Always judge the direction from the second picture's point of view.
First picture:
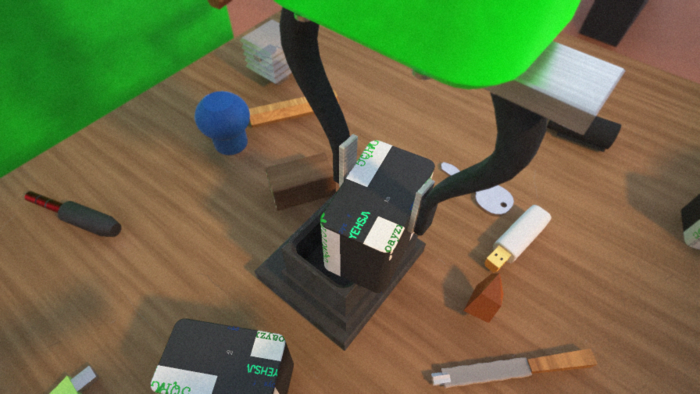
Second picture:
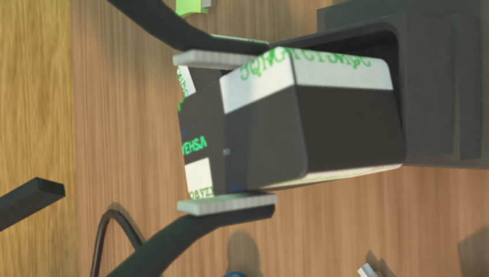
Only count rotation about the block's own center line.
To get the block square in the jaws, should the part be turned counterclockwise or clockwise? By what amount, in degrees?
Clockwise, 12.0 degrees
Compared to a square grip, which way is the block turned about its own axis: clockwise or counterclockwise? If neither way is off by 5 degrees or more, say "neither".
Counterclockwise
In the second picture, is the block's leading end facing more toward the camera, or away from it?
Away
